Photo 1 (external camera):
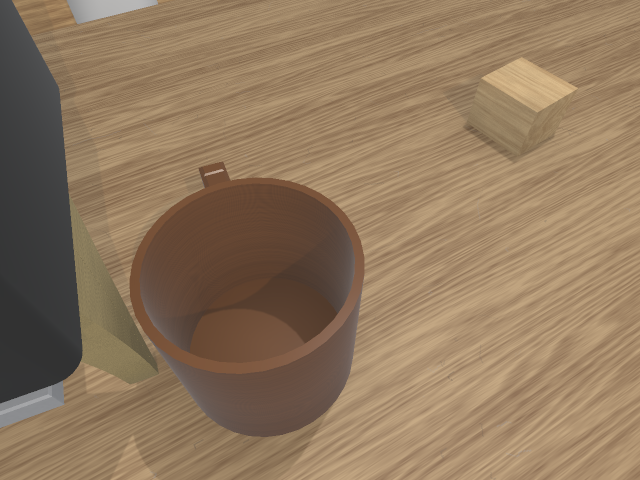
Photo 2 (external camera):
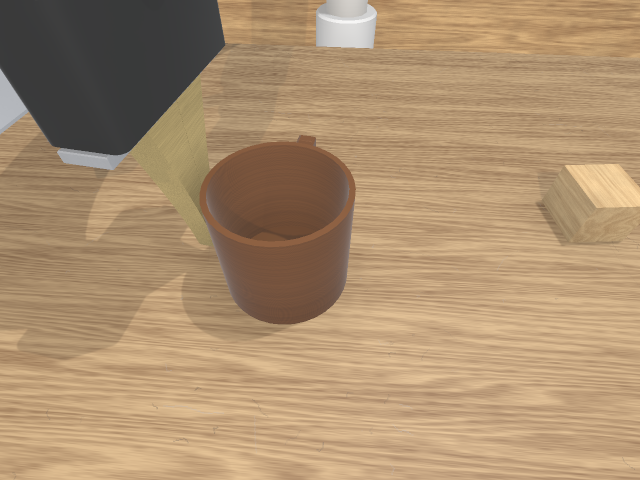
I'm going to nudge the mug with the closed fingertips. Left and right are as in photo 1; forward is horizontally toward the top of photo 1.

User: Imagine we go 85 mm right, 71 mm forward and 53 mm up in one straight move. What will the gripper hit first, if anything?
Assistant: The mug
